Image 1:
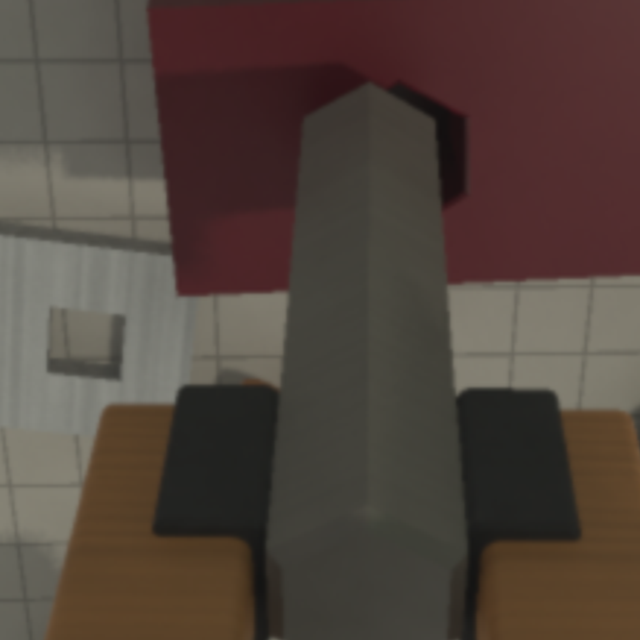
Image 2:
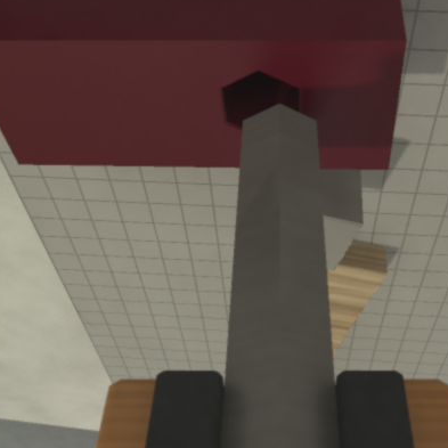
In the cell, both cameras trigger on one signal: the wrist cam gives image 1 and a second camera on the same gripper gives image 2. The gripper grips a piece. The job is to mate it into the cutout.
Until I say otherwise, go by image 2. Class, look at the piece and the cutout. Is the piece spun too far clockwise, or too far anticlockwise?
clockwise

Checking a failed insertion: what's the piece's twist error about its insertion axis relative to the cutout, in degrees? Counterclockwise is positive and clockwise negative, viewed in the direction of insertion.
-2.1°

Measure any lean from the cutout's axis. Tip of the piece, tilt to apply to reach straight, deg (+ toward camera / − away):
4.0°

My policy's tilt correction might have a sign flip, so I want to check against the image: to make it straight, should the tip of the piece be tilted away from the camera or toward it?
The tip should be tilted toward the camera.

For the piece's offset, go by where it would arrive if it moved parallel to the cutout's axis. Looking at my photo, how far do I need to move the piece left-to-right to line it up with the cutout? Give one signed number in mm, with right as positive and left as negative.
-4.2 mm

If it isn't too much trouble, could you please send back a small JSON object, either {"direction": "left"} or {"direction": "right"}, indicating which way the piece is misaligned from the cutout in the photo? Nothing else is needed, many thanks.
{"direction": "right"}

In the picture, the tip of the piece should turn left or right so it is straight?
right

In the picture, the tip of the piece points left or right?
left

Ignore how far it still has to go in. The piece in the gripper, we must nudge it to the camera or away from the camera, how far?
To the camera, 2.6 mm.
